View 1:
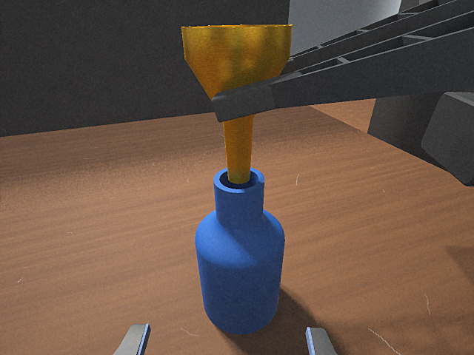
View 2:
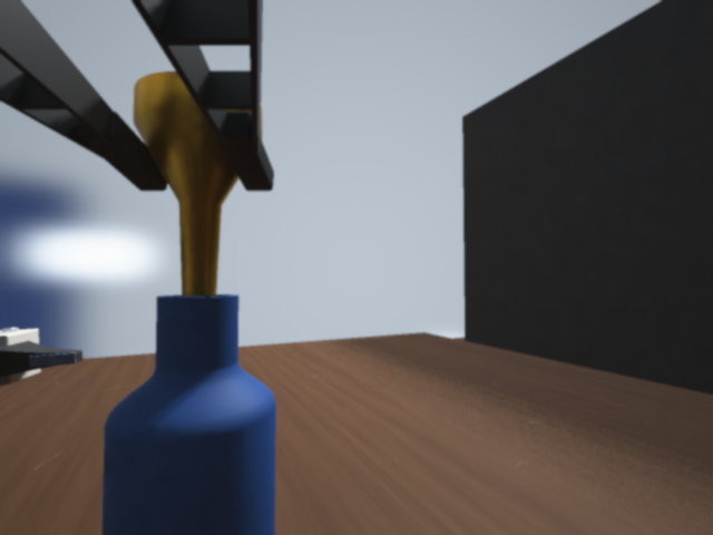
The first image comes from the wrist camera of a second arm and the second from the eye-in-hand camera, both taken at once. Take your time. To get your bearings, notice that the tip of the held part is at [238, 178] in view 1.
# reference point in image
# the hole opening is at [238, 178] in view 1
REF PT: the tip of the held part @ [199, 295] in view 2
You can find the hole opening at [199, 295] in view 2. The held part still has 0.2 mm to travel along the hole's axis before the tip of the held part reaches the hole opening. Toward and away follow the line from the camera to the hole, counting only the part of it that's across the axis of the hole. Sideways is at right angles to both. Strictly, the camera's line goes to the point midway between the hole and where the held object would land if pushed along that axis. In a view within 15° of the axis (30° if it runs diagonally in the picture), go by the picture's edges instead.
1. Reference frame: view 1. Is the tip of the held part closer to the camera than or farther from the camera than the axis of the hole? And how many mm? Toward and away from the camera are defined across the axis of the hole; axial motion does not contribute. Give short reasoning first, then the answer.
View 1: tip at [238, 178], hole at [238, 178]
View 2: tip at [199, 295], hole at [199, 295]
Let g be the gap along the axis, d the offset away from view 1's camera, and s the offset to the right in view 1
s ≈ 0.0 mm
In view 1 it looks 0.1 mm out along the axis: 0.85 g + 0.52 d = 0.1
In view 2 it looks 0.0 mm across the axis (right is positive): 0.96 d - 0.29 s = 0.0
Solving: g = 0.1 mm, d = 0.0 mm
So: 0.0 mm
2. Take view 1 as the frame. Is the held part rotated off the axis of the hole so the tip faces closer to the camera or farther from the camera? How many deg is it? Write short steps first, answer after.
If it were straight, the held part would be seen about 59° from end-on
It's seen about 59° from end-on
Its top leans 59 - 59 = 0°
So: 0 deg
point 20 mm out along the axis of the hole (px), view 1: [238, 139]
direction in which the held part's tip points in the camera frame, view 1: [0.02, 0.85, 0.52]
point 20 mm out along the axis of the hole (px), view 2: [200, 235]
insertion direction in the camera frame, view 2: [0.00, 1.00, -0.03]
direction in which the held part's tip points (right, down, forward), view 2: [0.00, 1.00, -0.03]
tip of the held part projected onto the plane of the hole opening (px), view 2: [199, 295]
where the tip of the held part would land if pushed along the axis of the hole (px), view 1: [238, 178]
